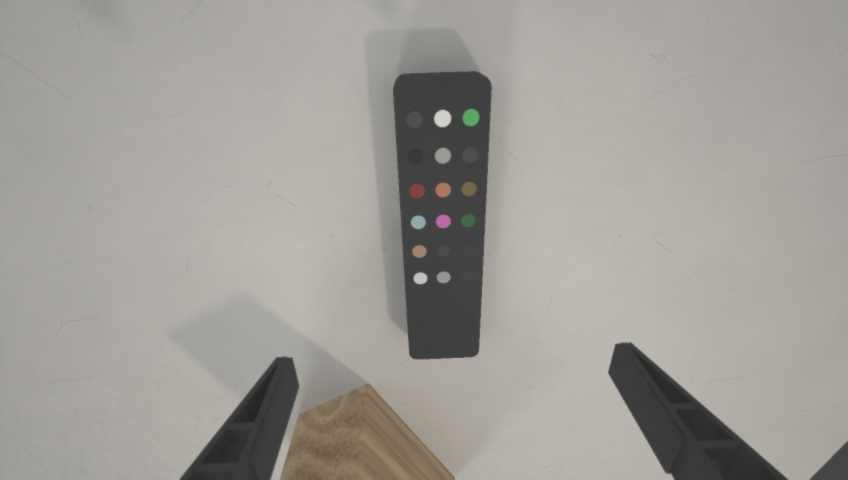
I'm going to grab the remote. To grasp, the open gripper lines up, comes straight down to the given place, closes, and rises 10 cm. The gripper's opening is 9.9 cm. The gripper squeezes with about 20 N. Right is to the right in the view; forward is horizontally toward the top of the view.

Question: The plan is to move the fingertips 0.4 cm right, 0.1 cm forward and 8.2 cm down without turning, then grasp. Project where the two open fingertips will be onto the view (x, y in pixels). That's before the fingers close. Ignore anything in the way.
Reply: (346, 244) and (545, 236)

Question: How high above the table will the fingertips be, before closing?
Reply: 1.5 cm

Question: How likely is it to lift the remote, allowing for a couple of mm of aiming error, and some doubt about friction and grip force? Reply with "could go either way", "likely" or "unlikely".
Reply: could go either way

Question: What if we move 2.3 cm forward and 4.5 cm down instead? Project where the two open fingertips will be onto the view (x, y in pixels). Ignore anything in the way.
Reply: (317, 238) and (571, 229)

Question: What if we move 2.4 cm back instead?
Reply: (307, 423) and (595, 410)
